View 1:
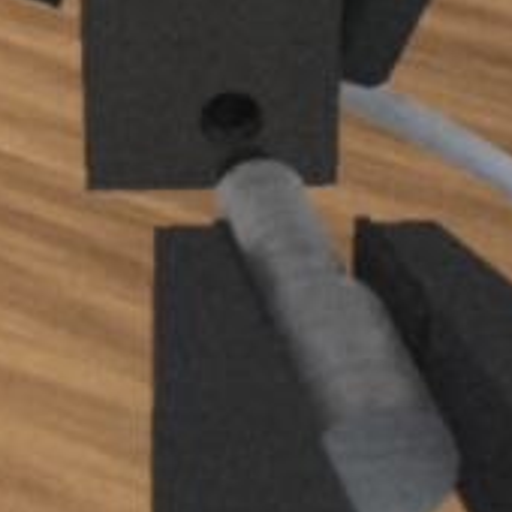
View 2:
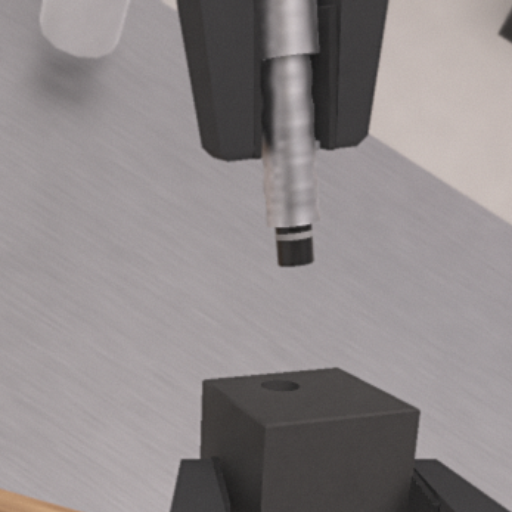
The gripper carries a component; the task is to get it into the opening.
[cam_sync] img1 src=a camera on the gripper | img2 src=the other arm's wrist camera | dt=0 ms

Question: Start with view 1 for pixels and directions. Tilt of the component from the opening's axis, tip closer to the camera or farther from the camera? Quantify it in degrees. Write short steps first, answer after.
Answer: If it were straight, the component would be seen about 23° from end-on
It's seen about 27° from end-on
Its tail end leans 27 - 23 = 4° farther from the camera, so its tip points closer to the camera
Answer: Closer, 4°
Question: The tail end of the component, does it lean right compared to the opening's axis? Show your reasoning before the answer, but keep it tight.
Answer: Tip at (246, 172)
30 mm back along its center line: (343, 386)
If it were straight, that would be at (282, 367)
The difference has a component of 56.9 px right
At about 17.25 px/mm, that's 56.9 / 17.25 = 3.3 mm
Its tail end leans asin(3.3 / 30) = 6° that way, so its tip points left
Answer: Yes
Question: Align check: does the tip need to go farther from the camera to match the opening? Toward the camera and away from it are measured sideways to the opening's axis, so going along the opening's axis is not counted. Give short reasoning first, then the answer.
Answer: View 1: tip at (246, 172), opening at (231, 121)
View 2: tip at (295, 263), opening at (280, 385)
Let g be the gap along the axis, d the offset away from view 1's camera, and s the offset to the right in view 1
s ≈ 0.4 mm
In view 1 it looks 3.9 mm out along the axis: 0.36 g + 0.93 d = 3.9
In view 2 it looks 15.3 mm out along the axis: 0.96 g + 0.23 d - 0.17 s = 15.3
Solving: g = 16.5 mm, d = -2.2 mm
Answer: Yes
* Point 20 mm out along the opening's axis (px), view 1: (248, 218)
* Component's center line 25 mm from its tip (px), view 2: (281, 47)
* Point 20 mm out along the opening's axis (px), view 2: (289, 233)
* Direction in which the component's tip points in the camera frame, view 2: [0.13, 0.93, 0.34]
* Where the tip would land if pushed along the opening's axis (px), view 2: (287, 390)
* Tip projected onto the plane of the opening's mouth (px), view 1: (231, 96)
